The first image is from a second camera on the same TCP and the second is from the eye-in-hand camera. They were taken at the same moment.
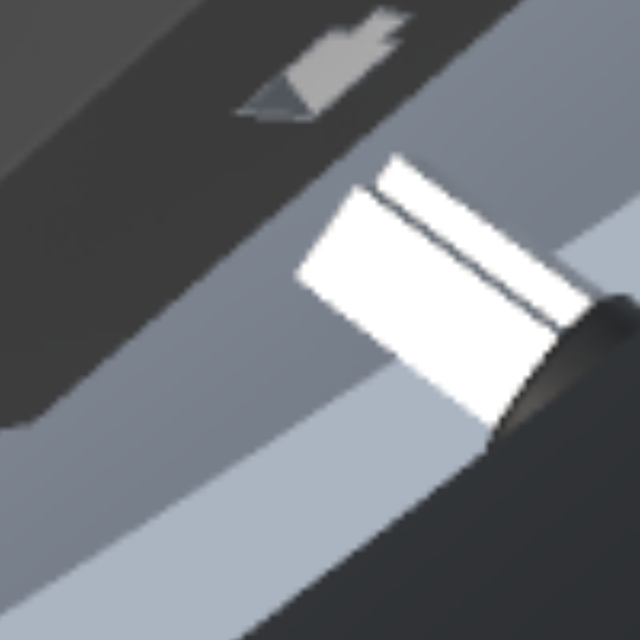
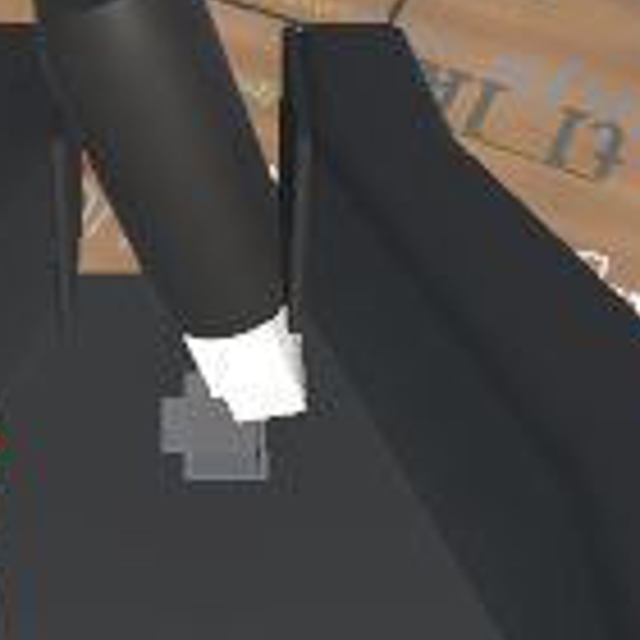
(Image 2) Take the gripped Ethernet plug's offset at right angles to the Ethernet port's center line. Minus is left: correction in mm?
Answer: -4.3 mm
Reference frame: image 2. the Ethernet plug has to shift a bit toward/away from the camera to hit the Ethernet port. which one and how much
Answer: toward, 0.9 mm
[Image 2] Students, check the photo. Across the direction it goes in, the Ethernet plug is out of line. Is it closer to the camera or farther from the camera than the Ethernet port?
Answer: Farther
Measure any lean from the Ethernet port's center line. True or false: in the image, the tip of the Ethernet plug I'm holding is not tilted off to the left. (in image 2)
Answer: True
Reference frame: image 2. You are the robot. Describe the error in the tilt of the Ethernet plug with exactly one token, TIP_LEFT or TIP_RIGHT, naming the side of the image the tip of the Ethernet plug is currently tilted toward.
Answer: TIP_RIGHT
